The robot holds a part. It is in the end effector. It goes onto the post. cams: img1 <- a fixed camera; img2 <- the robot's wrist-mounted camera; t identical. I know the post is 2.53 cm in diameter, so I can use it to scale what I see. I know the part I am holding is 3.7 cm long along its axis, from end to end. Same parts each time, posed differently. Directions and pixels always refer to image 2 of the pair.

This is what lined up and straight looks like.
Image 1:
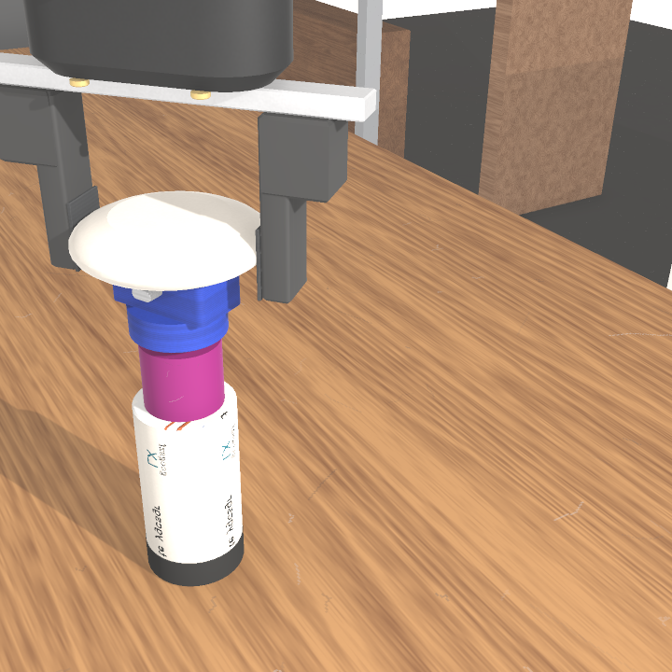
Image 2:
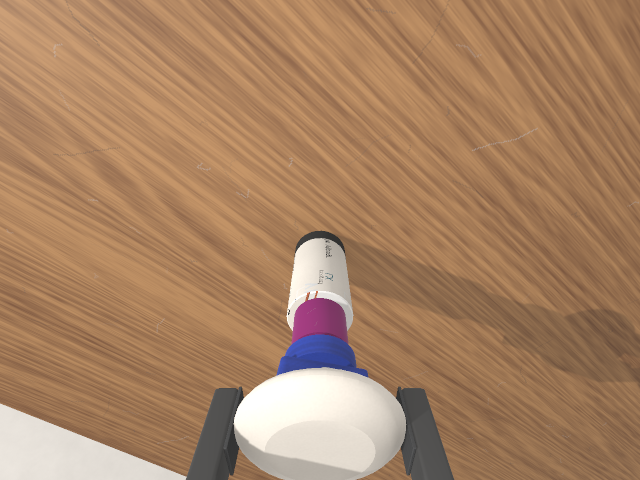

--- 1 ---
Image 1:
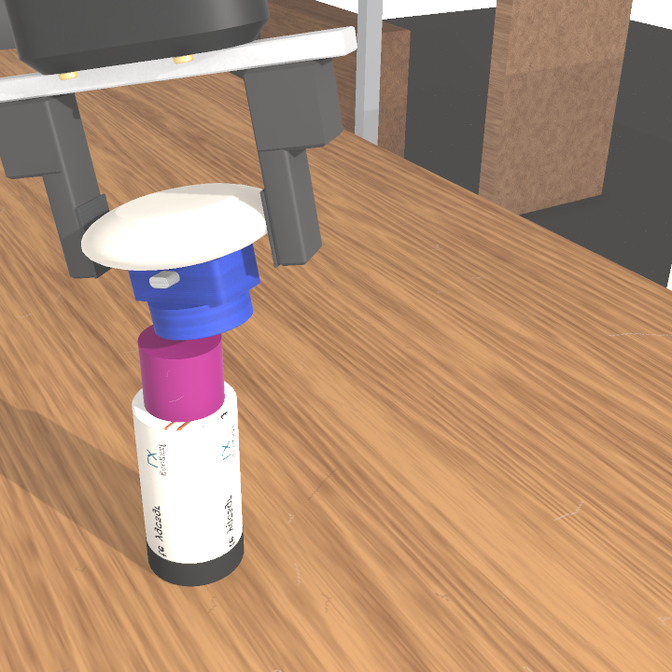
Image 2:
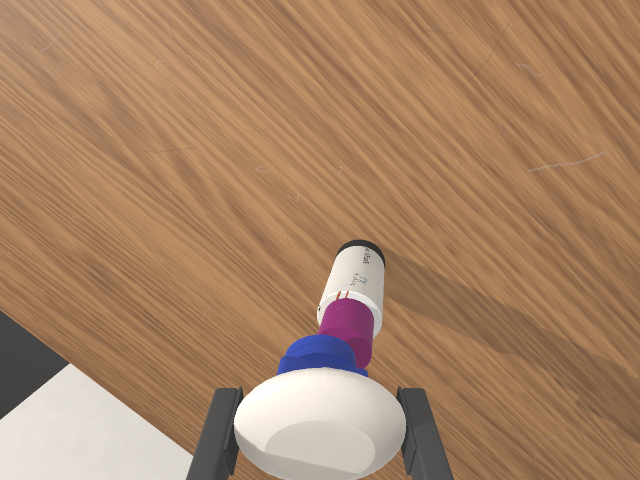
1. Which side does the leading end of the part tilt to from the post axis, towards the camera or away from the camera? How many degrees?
towards, 3°
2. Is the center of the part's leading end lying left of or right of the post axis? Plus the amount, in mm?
left, 8.5 mm
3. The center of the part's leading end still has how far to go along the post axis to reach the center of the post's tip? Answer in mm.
7.5 mm

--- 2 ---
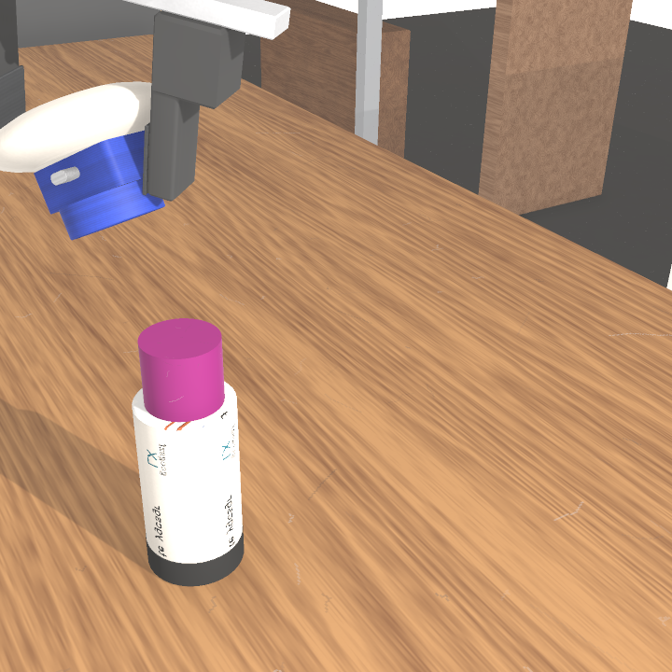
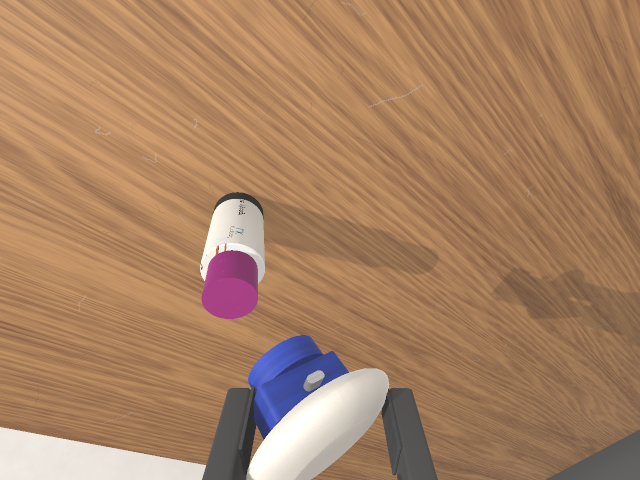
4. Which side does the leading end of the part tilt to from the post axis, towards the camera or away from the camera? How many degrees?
towards, 9°
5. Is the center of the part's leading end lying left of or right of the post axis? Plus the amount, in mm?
right, 22.1 mm
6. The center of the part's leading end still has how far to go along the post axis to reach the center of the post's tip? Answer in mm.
31.6 mm

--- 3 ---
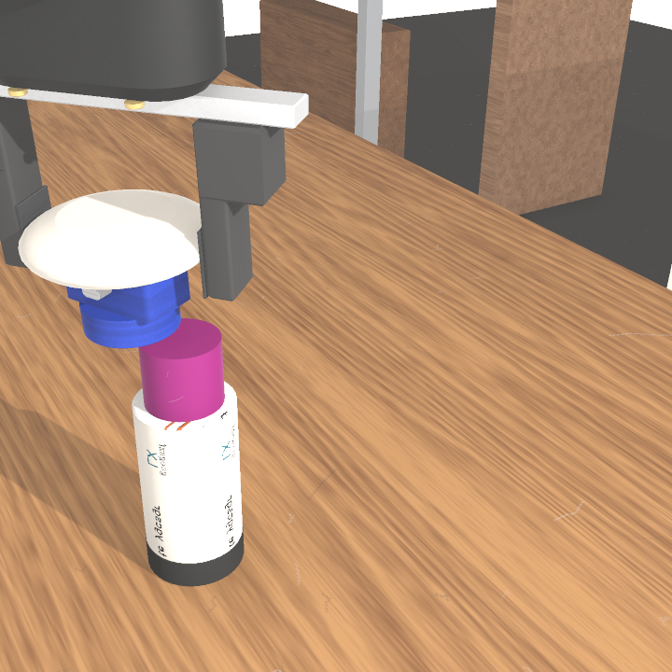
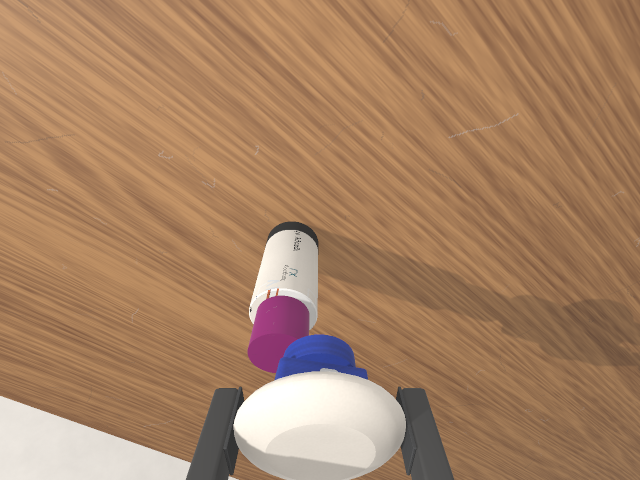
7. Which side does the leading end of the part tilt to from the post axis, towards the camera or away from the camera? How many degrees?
away, 2°
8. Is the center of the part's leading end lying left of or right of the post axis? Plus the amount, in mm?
right, 17.2 mm
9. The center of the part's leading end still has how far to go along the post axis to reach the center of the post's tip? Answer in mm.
0.7 mm
